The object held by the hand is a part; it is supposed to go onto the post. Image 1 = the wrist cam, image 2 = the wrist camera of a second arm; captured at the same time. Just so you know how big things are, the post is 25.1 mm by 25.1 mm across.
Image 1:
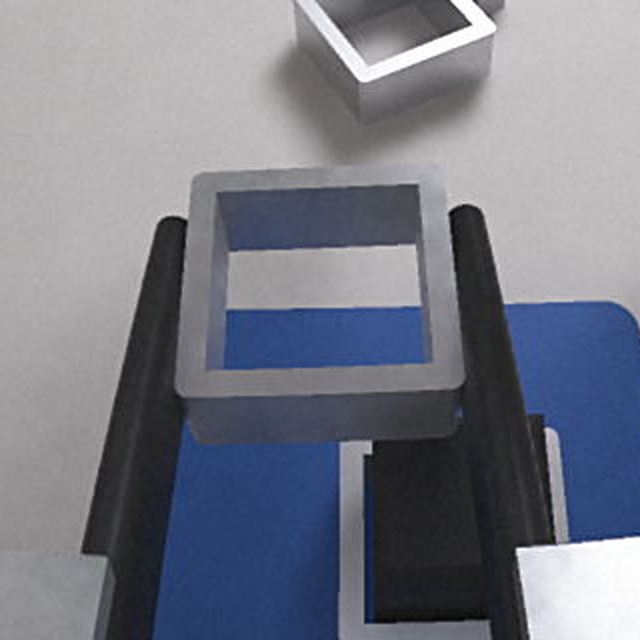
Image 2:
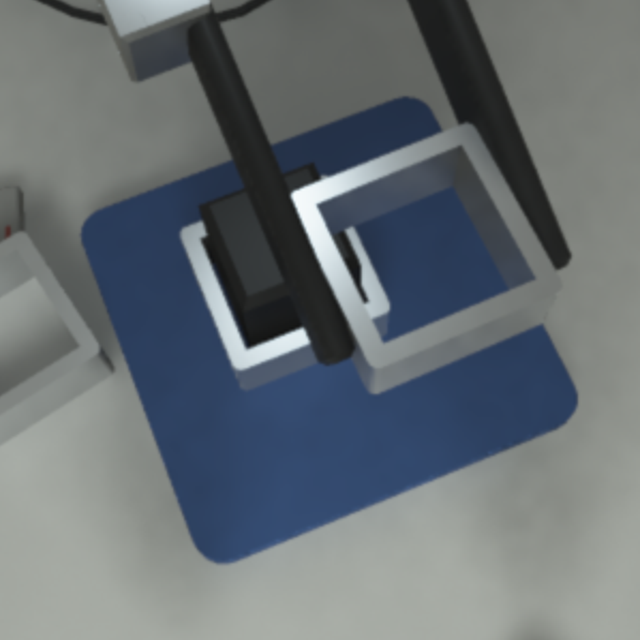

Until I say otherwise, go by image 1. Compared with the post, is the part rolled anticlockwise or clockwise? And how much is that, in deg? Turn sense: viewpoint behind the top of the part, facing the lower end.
1° anticlockwise
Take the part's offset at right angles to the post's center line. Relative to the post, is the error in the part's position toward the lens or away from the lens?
Away from the lens
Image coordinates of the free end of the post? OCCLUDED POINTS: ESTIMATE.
[463, 492]
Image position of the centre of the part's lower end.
[323, 329]
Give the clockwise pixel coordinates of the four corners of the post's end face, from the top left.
[385, 425], [533, 421], [545, 561], [388, 567]
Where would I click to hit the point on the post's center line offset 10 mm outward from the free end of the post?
[469, 464]
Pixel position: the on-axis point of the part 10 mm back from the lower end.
[319, 291]
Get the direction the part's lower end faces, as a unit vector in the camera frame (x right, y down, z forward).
[0.05, 0.62, 0.78]
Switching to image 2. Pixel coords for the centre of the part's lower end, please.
[417, 276]
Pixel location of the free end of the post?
[278, 230]
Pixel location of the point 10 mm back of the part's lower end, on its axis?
[421, 252]
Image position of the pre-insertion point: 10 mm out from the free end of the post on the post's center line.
[275, 206]
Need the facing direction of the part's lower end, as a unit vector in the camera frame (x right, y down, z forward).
[0.03, 0.30, 0.95]
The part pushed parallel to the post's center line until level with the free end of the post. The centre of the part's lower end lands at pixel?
[414, 292]
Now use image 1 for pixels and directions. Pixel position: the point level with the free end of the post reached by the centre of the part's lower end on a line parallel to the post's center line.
[325, 355]
